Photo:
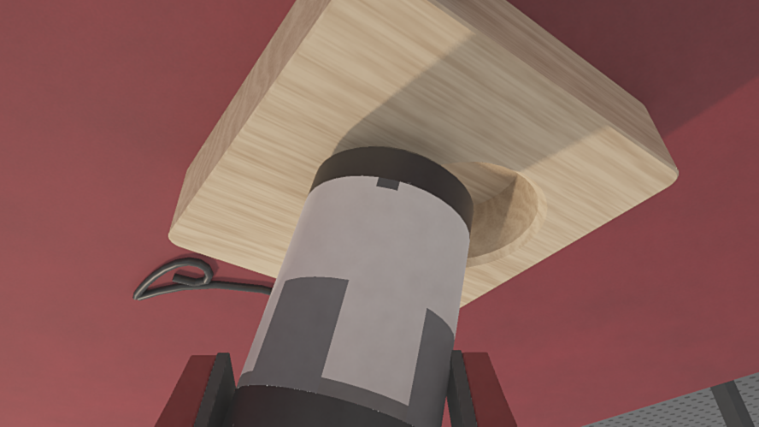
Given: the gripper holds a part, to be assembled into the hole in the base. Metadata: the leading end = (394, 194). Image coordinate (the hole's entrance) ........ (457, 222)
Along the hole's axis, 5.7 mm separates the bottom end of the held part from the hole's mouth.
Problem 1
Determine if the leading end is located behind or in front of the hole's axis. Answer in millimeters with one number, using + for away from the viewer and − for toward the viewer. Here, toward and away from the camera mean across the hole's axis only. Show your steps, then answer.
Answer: Leading end at (394, 194), hole at (457, 222)
Gap along the axis ≈ 5.7 mm
Pushed straight in, it lands at (393, 176)
Its miss has a component of 51.2 px toward the viewer
Scale that way ≈ 2.37 px/mm
Offset = 51.2 / 2.37 = 21.6 mm
Answer: -21.6
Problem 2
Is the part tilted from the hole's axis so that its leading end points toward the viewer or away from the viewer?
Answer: Toward
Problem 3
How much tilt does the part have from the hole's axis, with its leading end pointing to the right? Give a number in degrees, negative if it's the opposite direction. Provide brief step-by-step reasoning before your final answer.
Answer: Leading end at (394, 194)
50 mm back along its center line: (340, 402)
If it were straight, that would be at (404, 402)
The difference has a component of 66.5 px to the left
At about 5.28 px/mm, that's 66.5 / 5.28 = 12.6 mm
Its back end leans asin(12.6 / 50) = 15° that way, so its leading end points to the right
Answer: 15
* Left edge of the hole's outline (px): (378, 229)
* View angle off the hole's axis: 54 deg
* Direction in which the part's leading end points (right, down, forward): [0.23, -0.80, 0.55]
